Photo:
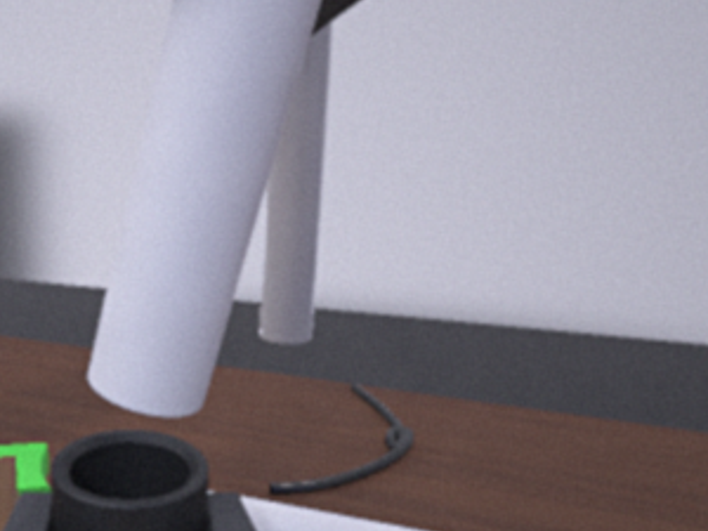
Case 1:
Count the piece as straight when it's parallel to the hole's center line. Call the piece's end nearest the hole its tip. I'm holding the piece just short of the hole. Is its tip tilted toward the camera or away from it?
Away from the camera.
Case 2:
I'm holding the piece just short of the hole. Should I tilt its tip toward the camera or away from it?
Toward the camera.
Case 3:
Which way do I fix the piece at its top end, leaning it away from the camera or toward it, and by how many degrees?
Away from the camera, 3°
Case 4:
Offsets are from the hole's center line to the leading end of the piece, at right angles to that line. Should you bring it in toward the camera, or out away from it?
In toward the camera
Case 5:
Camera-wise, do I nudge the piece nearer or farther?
nearer
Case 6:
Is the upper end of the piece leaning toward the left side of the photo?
No
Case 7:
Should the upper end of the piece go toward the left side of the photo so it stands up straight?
Yes
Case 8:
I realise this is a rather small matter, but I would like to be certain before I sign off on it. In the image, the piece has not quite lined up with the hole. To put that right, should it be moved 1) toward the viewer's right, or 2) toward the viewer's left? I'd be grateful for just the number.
2
